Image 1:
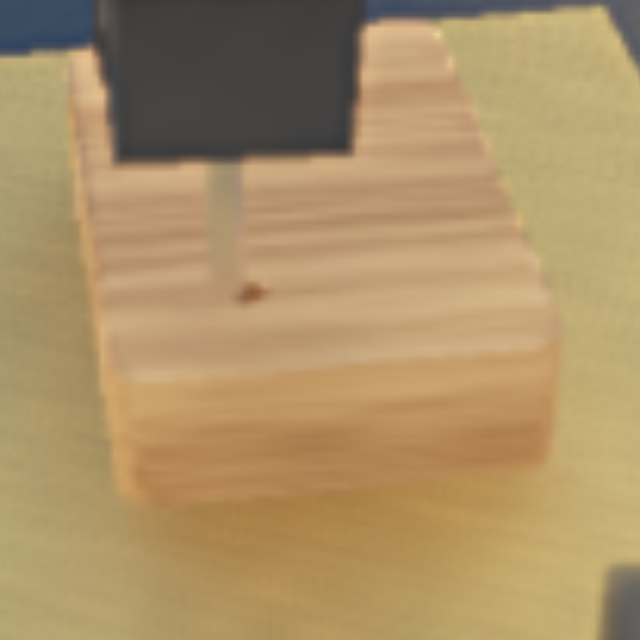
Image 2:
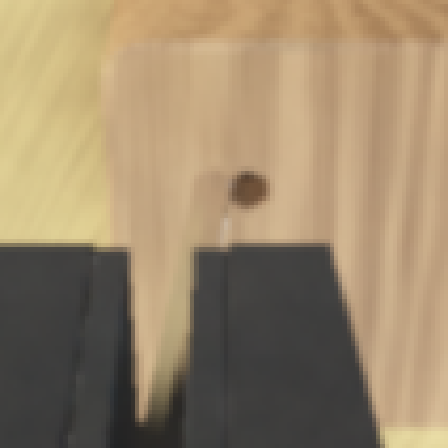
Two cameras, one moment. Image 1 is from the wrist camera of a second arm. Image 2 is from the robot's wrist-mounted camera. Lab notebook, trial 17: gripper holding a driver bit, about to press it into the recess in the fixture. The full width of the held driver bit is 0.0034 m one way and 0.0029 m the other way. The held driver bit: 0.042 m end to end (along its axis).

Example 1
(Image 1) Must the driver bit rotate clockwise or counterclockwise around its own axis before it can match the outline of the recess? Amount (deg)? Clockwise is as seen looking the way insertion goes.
Can't tell exactly from this view: probably between 2° clockwise and 27° counterclockwise. A closer look or another angle would help.
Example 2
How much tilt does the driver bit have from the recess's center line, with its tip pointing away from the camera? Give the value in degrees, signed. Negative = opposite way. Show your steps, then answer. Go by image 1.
Tip at [228, 290]
10 mm back along its center line: [224, 201]
If it were straight, that would be at [225, 196]
The difference has a component of 5.2 px closer to the camera
At about 5.97 px/mm, that's 5.2 / 5.97 = 0.9 mm
Its tail end leans asin(0.9 / 10) = 5° that way, so its tip points farther from the camera
Answer: +5
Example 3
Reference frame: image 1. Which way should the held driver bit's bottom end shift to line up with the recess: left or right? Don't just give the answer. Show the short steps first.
Tip at [228, 290], recess at [248, 291]
Gap along the axis ≈ 2.2 mm
Pushed straight in, it lands at [228, 310]
Its miss has a component of 19.9 px left
Scale that way ≈ 10.86 px/mm
Offset = 19.9 / 10.86 = 1.8 mm
Answer: Right
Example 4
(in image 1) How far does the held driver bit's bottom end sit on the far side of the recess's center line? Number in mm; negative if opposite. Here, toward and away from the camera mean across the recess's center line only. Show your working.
Image 1: tip at [228, 290], recess at [248, 291]
Image 2: tip at [213, 184], recess at [247, 191]
Let g be the gap along the axis, d the offset away from image 1's camera, and s the offset to the right in image 1
s ≈ -1.8 mm
In image 1 it looks 0.1 mm out along the axis: 0.83 g + 0.55 d = 0.1
In image 2 it looks -2.8 mm across the axis (right is positive): 0.99 d - 0.12 s = -2.8
Solving: g = 2.1 mm, d = -3.0 mm
Answer: -3.0
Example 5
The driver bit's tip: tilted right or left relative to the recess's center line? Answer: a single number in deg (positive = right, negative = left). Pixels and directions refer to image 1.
+1
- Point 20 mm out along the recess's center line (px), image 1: [243, 100]
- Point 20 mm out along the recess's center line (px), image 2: [248, 353]
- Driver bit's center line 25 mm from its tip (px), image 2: [172, 395]
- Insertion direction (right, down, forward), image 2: [0.00, -0.53, 0.85]
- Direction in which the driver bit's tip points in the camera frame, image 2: [0.09, -0.51, 0.86]
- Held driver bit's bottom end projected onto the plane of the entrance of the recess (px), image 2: [214, 169]
